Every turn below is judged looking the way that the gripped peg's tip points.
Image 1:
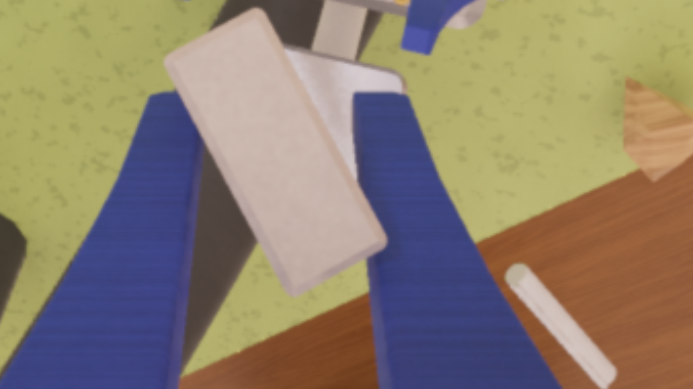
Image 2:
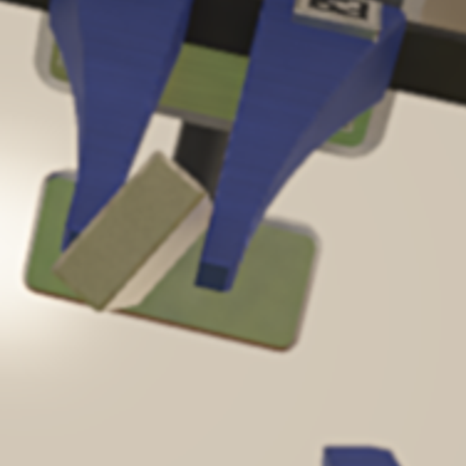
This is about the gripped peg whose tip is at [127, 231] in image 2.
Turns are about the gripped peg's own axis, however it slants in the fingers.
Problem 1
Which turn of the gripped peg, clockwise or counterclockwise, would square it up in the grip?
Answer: clockwise

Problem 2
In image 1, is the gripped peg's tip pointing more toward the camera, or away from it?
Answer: away
